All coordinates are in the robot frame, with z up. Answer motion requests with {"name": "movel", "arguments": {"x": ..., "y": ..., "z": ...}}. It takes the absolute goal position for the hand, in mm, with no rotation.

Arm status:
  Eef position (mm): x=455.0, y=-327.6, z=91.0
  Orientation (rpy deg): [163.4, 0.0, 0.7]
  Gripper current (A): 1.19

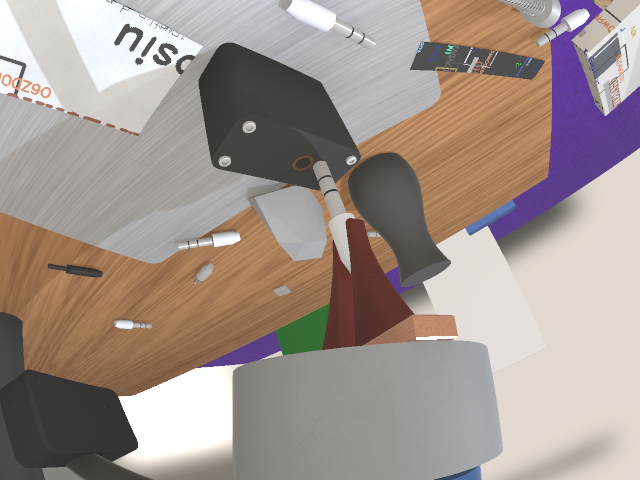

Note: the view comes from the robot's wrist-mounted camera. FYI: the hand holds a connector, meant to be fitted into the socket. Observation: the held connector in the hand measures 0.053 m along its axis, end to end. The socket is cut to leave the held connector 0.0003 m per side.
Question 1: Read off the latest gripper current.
1.19 A
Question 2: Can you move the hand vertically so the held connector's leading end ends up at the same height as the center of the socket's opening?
{"name": "movel", "arguments": {"x": 455.0, "y": -327.6, "z": 89.6}}
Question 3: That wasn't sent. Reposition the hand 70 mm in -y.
{"name": "movel", "arguments": {"x": 455.0, "y": -397.6, "z": 91.0}}
